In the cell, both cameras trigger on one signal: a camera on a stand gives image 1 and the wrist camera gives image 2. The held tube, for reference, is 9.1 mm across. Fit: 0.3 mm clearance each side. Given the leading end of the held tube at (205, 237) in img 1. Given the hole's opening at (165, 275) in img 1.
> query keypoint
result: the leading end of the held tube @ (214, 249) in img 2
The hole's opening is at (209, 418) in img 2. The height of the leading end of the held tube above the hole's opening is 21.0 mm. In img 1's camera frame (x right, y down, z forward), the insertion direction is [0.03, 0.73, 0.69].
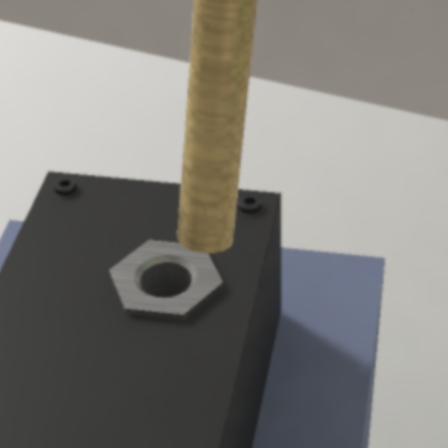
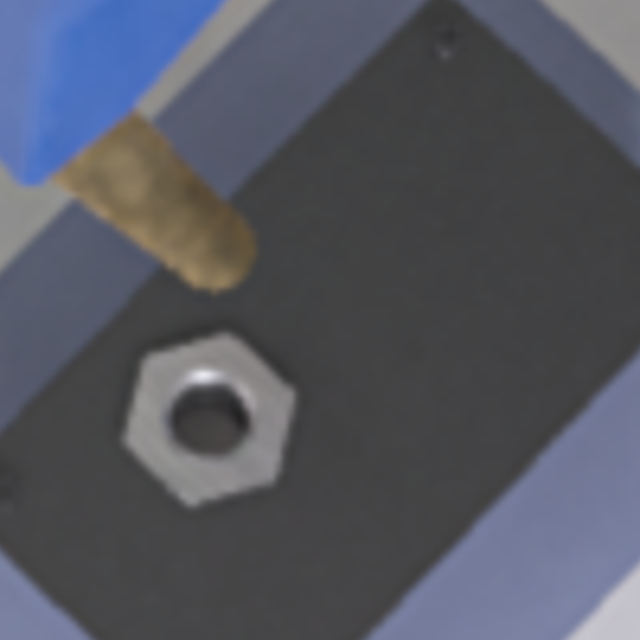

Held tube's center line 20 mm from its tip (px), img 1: (214, 127)
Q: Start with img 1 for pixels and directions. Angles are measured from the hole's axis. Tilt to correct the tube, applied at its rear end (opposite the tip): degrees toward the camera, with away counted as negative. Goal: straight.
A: 9°
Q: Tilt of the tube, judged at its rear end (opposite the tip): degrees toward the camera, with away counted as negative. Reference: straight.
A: -9°
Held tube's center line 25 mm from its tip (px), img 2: (172, 211)
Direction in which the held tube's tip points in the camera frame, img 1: [-0.08, 0.83, 0.55]
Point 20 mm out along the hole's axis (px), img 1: (157, 191)
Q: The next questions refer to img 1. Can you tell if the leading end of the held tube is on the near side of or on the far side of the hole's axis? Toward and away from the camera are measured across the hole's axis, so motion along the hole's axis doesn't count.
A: Near side
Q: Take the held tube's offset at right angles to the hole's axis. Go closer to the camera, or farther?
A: Farther.
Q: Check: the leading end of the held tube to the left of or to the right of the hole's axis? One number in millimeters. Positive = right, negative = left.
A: 7.3
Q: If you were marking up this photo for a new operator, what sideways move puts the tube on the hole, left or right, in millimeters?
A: Left, 7.3 mm
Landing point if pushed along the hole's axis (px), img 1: (210, 327)
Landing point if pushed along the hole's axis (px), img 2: (211, 288)
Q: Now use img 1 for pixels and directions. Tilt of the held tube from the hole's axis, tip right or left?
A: Left
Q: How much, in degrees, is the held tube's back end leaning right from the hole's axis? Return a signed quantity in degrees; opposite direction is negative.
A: 7
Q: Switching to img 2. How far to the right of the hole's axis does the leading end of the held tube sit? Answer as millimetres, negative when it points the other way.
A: 0.5
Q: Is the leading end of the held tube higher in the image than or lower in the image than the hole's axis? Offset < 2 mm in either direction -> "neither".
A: Higher
